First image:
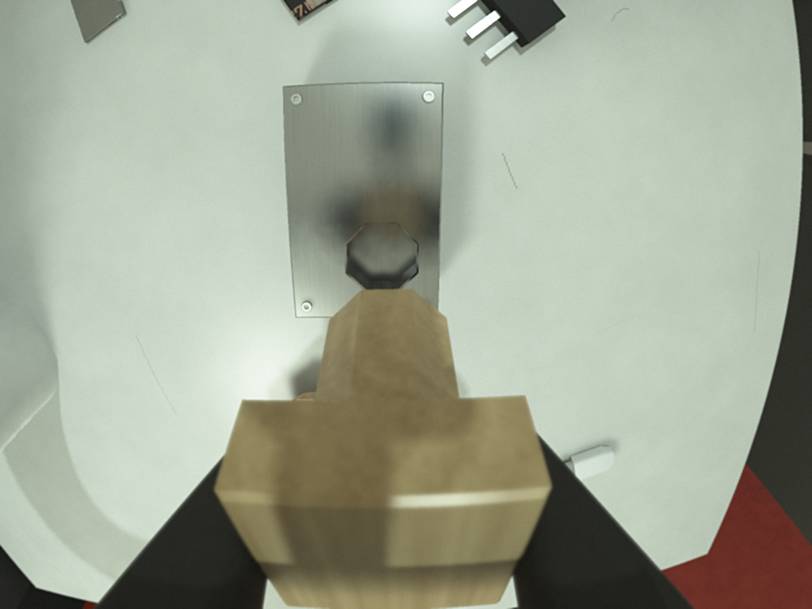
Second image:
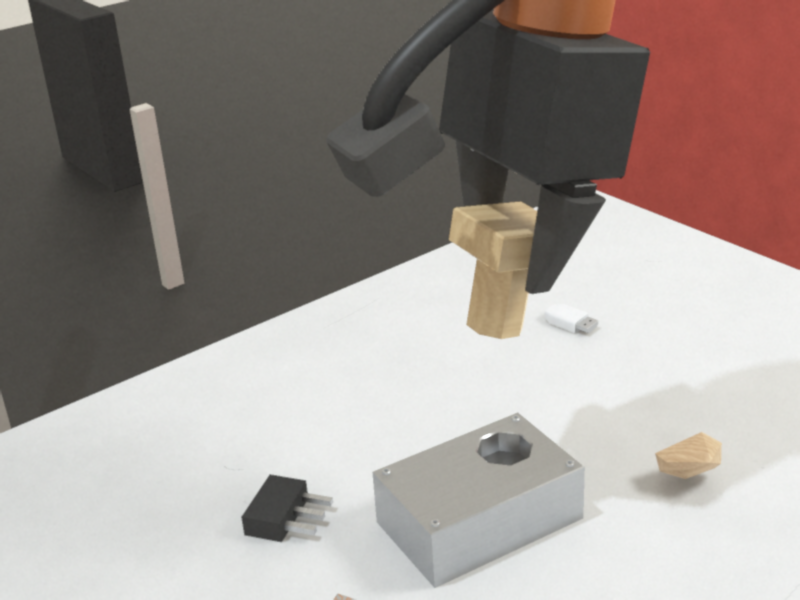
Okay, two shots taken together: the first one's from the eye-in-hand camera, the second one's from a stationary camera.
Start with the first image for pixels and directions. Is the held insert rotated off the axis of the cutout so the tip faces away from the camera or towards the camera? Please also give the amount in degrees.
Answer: towards, 12°
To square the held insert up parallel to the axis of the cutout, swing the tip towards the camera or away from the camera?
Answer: away
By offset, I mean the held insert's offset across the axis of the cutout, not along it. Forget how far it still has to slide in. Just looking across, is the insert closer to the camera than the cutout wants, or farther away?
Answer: closer
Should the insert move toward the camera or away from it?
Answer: away
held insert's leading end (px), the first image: (388, 338)
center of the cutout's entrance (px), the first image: (381, 258)
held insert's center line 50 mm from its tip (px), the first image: (387, 528)
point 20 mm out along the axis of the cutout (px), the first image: (380, 274)
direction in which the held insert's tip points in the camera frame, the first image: [-0.02, -0.56, 0.83]
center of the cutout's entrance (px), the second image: (504, 447)
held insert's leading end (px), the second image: (494, 326)
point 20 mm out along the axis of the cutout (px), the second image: (503, 417)
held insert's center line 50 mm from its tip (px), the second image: (510, 233)
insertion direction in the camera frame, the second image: [0.06, 0.87, 0.49]
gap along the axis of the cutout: 74.9 mm
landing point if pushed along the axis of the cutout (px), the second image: (496, 446)
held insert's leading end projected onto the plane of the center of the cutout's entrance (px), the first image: (390, 252)
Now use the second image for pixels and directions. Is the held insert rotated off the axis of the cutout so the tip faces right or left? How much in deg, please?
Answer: left, 10°
